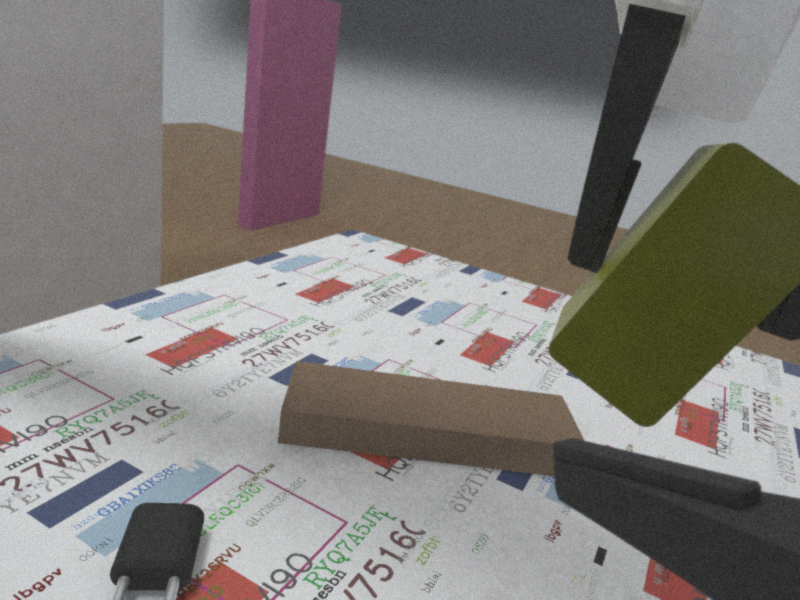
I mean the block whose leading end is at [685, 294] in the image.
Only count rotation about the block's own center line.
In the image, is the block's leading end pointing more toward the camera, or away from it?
toward
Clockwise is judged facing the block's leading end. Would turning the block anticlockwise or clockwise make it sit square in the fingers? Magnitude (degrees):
anticlockwise, 19°
